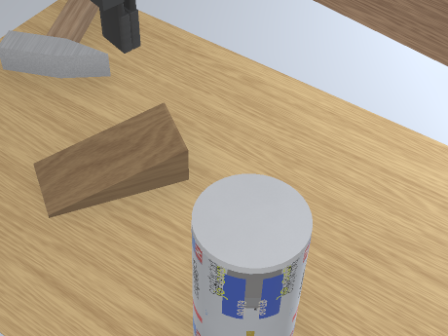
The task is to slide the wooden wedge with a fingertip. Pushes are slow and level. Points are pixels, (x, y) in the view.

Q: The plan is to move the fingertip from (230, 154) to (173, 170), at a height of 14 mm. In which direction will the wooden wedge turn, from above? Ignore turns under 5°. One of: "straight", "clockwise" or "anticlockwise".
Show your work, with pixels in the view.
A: In the view, it goes mostly left.
The center of mass is at (128, 158).
The push's line passes below the center of mass.
Pushing left, below the center of mass, turns it clockwise.
Answer: clockwise
